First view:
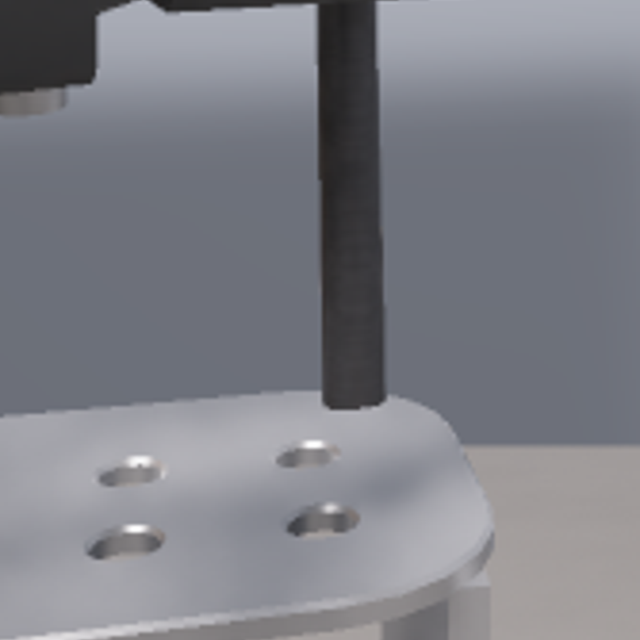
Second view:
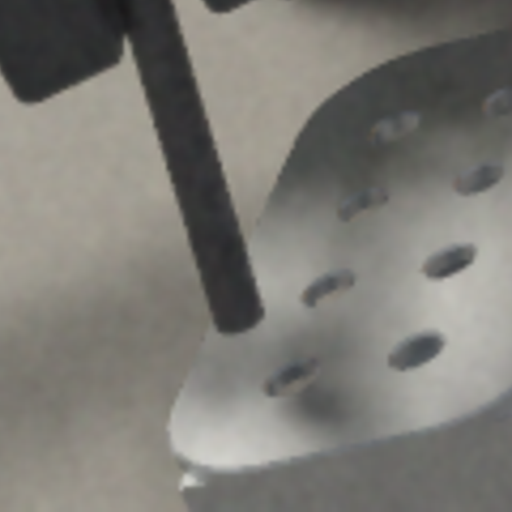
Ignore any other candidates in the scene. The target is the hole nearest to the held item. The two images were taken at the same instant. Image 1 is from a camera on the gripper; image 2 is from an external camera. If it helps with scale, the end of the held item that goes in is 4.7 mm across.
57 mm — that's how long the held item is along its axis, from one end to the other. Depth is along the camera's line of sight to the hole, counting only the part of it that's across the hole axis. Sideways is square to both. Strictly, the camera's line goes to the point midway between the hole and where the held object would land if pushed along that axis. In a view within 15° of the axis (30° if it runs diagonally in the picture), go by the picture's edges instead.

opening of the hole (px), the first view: [320, 520]
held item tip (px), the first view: [354, 402]
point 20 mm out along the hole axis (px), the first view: [323, 246]
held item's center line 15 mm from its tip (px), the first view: [350, 193]
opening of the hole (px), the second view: [291, 377]
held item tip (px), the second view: [239, 319]
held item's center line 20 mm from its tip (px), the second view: [184, 133]
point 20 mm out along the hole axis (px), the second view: [211, 201]
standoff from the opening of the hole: 8.7 mm
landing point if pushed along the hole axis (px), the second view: [274, 395]
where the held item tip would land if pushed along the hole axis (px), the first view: [353, 523]
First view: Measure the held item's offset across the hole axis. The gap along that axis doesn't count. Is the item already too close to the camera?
Yes
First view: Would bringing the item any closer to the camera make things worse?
Yes
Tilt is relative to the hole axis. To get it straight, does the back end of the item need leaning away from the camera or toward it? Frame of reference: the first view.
Toward the camera
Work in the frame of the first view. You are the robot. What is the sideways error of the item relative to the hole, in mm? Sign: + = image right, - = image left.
+2.4 mm
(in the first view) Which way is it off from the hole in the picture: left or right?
Right
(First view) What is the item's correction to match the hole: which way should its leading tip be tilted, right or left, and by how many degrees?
Left, 2 degrees
